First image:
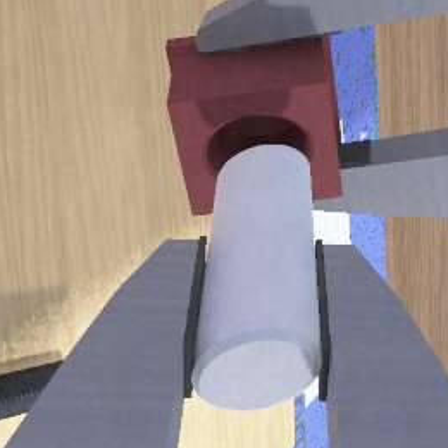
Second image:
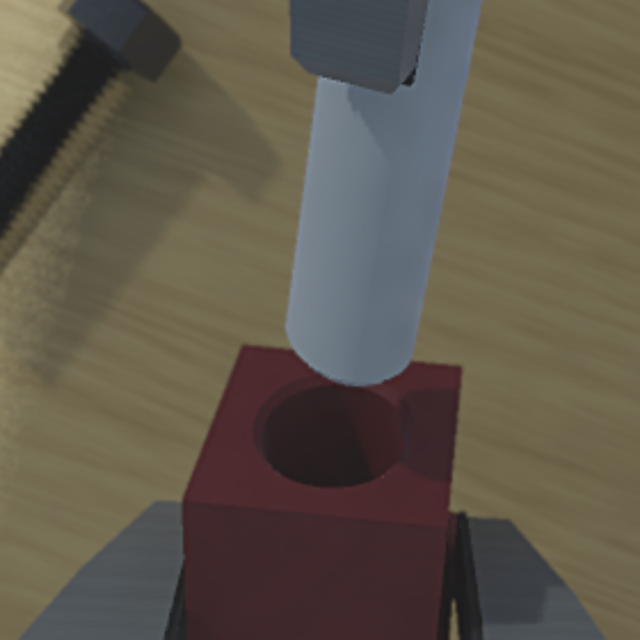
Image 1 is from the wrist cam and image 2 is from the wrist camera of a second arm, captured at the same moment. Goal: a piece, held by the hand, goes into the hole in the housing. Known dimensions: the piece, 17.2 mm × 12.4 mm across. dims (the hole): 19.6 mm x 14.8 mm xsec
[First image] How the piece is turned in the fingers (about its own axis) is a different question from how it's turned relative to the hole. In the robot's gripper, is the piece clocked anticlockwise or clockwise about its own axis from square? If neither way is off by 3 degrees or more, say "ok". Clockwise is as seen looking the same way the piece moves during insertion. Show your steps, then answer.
Across its leading end, its midline runs from [224, 187] to [302, 162]
Square in the fingers, that would run from [221, 173] to [304, 176]
So it's rolled about 22° anticlockwise
Answer: anticlockwise
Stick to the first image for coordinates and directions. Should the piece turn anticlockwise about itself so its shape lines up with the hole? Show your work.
Across its leading end, its midline runs from [224, 187] to [302, 162]
Matched to the hole, that would run from [222, 180] to [304, 169]
So it's rolled about 12° anticlockwise
Answer: no
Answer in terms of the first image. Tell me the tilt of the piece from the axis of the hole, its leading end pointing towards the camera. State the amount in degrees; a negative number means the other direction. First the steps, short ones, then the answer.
If it were straight, the piece would be seen about 31° from end-on
It's seen about 26° from end-on
Its tail end leans 31 - 26 = 5° nearer to the camera, so its leading end points further from the camera
Answer: -5
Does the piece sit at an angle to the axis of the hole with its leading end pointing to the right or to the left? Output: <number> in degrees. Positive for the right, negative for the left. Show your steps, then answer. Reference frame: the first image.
Leading end at [263, 175]
50 mm back along its center line: [257, 336]
If it were straight, that would be at [267, 364]
The difference has a component of 9.2 px to the left
At about 7.37 px/mm, that's 9.2 / 7.37 = 1.2 mm
Its tail end leans asin(1.2 / 50) = 1° that way, so its leading end points to the right
Answer: 1
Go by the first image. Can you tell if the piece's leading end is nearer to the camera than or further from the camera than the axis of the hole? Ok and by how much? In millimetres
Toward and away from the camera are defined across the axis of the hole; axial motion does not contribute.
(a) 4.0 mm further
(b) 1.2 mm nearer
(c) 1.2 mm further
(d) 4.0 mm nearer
b
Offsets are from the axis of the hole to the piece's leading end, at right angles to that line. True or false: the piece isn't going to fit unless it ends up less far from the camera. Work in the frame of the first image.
False
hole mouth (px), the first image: [258, 152]
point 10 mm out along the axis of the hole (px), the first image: [258, 179]
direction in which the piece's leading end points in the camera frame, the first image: [-0.04, -0.47, 0.88]
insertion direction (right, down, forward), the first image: [-0.06, -0.55, 0.83]
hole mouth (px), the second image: [334, 426]
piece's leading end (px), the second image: [348, 344]
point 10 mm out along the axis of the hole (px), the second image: [338, 341]
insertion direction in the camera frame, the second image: [-0.06, 0.83, 0.55]
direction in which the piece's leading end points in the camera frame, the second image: [-0.17, 0.82, 0.55]
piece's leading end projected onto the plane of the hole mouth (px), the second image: [344, 433]
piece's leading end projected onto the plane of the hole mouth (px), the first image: [262, 146]
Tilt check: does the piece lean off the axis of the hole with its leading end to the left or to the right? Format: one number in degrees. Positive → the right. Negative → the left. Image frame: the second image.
-6
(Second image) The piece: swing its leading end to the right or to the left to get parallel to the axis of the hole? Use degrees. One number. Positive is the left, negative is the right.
-6
